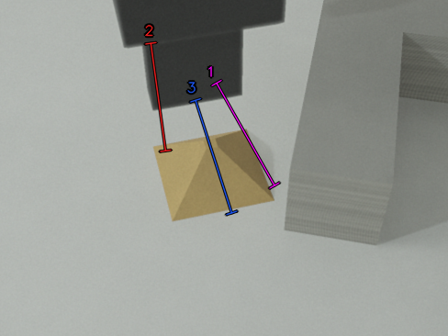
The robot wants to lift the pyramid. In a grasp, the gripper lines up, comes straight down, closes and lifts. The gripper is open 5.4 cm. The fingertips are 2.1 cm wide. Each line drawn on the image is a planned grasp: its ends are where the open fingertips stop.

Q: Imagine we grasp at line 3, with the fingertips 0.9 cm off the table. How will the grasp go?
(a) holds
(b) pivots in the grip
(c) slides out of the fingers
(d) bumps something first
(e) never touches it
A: c
